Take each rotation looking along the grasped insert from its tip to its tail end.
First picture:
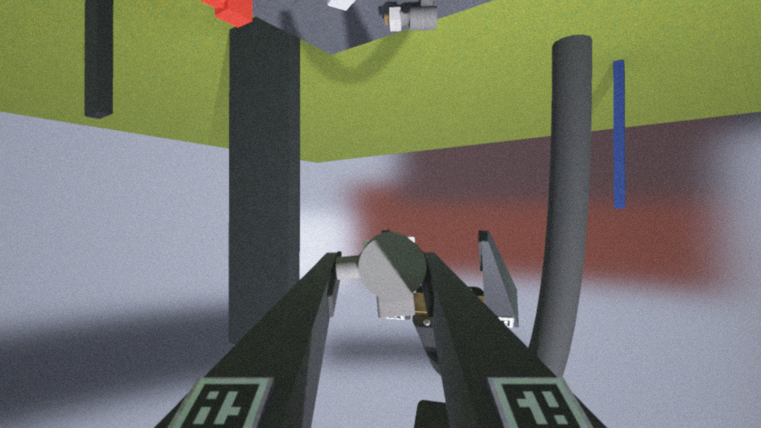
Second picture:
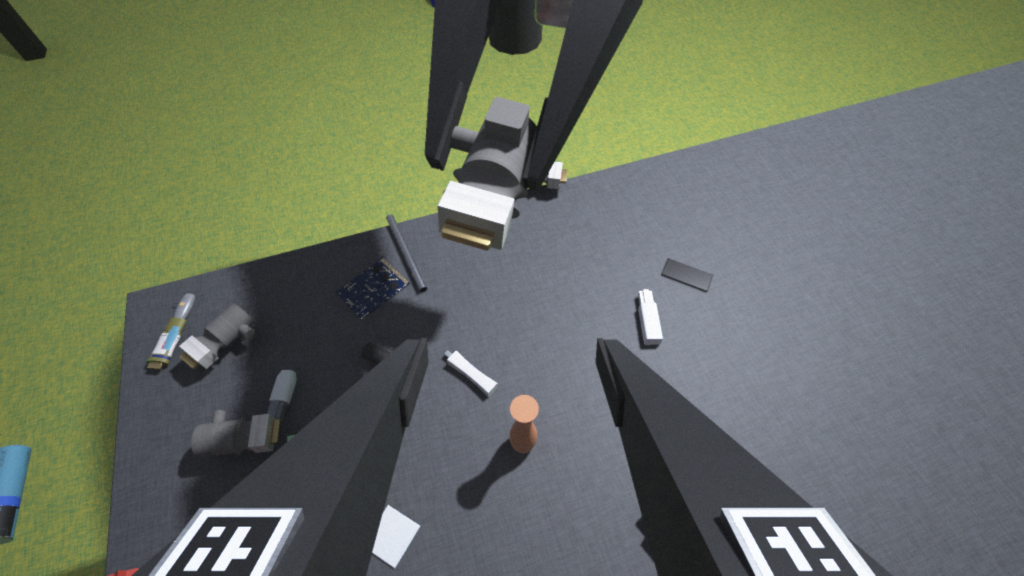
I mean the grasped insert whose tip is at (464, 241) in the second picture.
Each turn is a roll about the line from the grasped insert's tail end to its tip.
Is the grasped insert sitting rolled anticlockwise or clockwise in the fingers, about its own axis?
Clockwise

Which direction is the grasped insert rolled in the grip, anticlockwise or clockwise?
Clockwise

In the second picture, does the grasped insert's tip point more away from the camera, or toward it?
Toward
